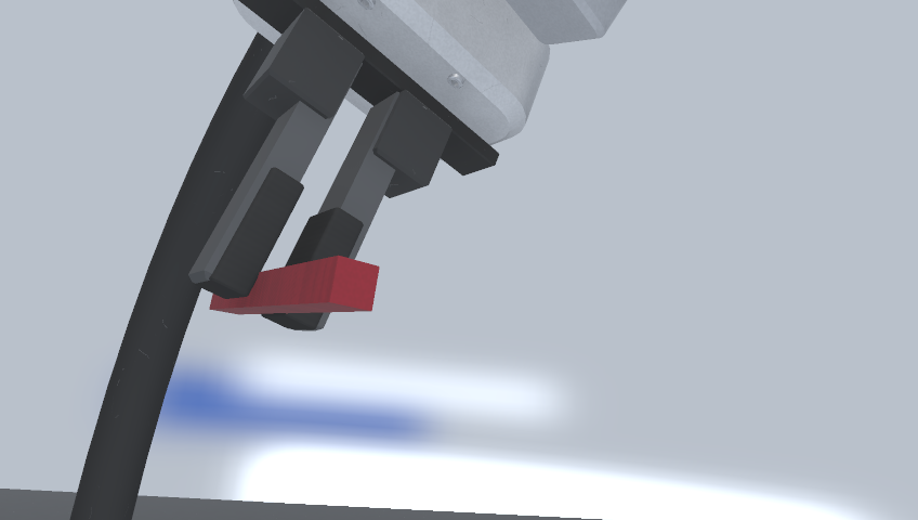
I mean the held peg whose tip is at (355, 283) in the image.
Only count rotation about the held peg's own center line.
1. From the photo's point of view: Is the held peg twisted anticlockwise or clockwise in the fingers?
anticlockwise

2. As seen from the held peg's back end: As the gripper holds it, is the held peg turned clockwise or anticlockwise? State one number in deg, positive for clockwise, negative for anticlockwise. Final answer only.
+14.8

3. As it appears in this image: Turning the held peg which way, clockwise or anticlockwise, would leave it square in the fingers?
clockwise

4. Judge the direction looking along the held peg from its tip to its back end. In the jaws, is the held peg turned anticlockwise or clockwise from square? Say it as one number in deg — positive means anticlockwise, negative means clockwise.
+14.8

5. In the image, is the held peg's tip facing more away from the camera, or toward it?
toward
